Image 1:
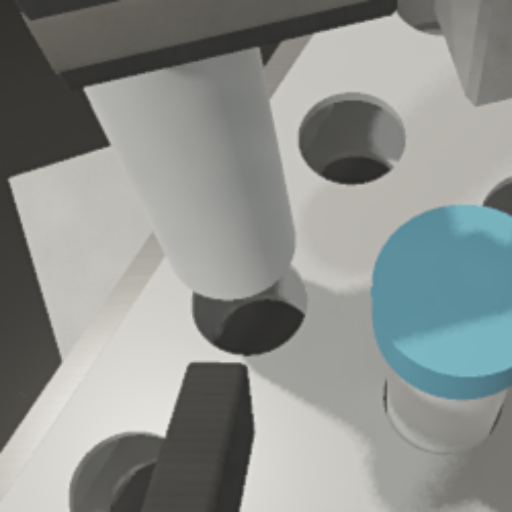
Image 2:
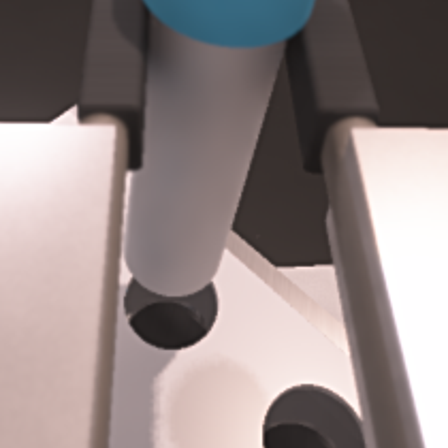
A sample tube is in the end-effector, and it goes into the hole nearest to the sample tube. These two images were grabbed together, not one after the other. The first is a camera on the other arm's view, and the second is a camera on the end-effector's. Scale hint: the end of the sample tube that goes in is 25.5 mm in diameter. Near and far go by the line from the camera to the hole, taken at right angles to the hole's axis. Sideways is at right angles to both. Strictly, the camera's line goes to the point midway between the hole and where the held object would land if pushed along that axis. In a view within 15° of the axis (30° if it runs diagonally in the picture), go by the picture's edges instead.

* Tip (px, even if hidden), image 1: (232, 244)
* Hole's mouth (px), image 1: (249, 301)
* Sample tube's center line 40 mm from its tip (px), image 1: (186, 108)
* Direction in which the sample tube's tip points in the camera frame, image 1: [-0.01, 0.35, 0.94]
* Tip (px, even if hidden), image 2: (172, 249)
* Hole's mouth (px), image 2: (171, 301)
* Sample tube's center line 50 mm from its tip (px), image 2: (197, 128)
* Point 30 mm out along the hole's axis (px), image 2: (178, 245)
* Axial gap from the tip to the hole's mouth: 30 mm
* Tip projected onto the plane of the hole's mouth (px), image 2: (166, 304)
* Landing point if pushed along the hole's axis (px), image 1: (255, 306)

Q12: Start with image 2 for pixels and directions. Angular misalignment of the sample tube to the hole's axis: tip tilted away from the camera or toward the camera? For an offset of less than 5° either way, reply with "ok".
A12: ok

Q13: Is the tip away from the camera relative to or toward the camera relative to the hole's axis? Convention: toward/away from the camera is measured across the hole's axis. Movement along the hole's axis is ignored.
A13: Toward

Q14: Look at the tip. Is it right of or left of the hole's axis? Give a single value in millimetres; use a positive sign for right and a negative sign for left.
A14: -1

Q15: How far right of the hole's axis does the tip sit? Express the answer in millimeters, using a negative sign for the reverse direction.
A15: -1

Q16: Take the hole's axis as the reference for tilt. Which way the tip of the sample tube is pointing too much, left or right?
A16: It points too much to the left.

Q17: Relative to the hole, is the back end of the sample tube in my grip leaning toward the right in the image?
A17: Yes

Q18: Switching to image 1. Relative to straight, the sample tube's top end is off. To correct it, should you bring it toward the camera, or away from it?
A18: toward

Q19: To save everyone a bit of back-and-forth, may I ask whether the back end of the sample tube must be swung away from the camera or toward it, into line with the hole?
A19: Toward
